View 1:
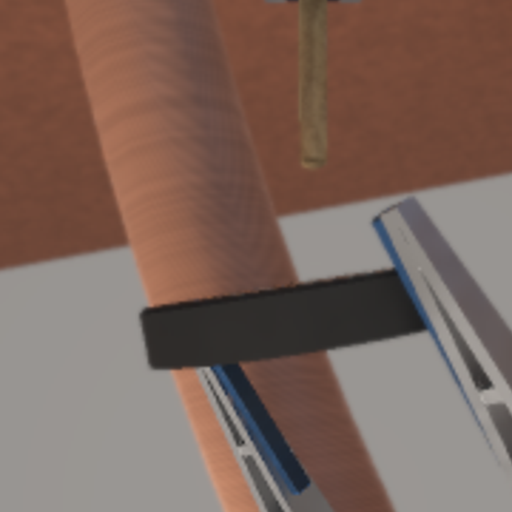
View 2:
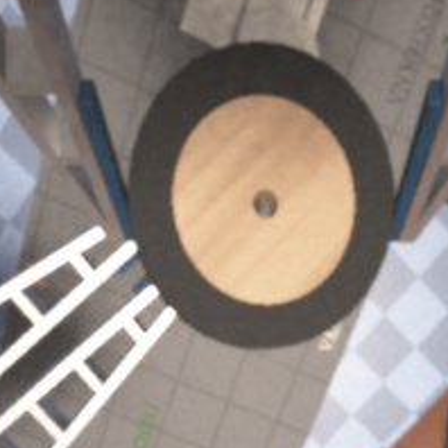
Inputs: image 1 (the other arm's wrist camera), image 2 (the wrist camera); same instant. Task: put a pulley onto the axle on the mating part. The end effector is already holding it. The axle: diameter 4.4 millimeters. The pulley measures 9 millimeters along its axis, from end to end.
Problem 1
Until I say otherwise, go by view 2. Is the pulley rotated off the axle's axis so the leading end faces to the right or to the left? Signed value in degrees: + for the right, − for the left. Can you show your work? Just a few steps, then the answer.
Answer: Leading end at (257, 213)
10 mm back along its center line: (266, 203)
If it were straight, that would be at (262, 217)
The difference has a component of 3.6 px to the right
At about 5.31 px/mm, that's 3.6 / 5.31 = 0.7 mm
Its tail end leans asin(0.7 / 10) = 4° that way, so its leading end points to the left
Answer: -4
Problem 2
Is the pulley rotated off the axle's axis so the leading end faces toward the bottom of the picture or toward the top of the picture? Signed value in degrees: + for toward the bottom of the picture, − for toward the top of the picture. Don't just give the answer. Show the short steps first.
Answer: Leading end at (257, 213)
10 mm back along its center line: (266, 203)
If it were straight, that would be at (262, 217)
The difference has a component of 14.5 px toward the top of the picture
At about 6.11 px/mm, that's 14.5 / 6.11 = 2.4 mm
Its tail end leans asin(2.4 / 10) = 14° that way, so its leading end points toward the bottom of the picture
Answer: 14
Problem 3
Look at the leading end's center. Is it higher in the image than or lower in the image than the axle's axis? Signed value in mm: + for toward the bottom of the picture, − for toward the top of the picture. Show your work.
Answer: Leading end at (257, 213), axle at (246, 190)
Gap along the axis ≈ 18.9 mm
Pushed straight on, it lands at (249, 205)
Its miss has a component of 15.0 px toward the bottom of the picture
Scale that way ≈ 5.29 px/mm
Offset = 15.0 / 5.29 = 2.8 mm
Answer: 2.8
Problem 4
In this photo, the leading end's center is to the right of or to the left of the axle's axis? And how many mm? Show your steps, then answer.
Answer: Leading end at (257, 213), axle at (246, 190)
Gap along the axis ≈ 18.9 mm
Pushed straight on, it lands at (249, 205)
Its miss has a component of 2.4 px to the right
Scale that way ≈ 4.57 px/mm
Offset = 2.4 / 4.57 = 0.5 mm
Answer: 0.5 mm right
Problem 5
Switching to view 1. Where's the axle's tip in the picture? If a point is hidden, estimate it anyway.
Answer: (313, 165)
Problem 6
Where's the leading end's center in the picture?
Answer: (297, 283)
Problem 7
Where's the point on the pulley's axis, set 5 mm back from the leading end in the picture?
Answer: (302, 315)
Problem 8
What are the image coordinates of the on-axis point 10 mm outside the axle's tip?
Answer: (313, 229)
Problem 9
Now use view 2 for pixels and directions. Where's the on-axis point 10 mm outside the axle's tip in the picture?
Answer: (251, 193)
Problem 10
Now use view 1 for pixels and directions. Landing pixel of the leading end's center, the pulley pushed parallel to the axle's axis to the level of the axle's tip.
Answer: (296, 163)
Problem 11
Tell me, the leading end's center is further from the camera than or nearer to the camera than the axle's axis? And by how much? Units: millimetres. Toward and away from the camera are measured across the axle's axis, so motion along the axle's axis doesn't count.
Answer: 1.3 mm nearer
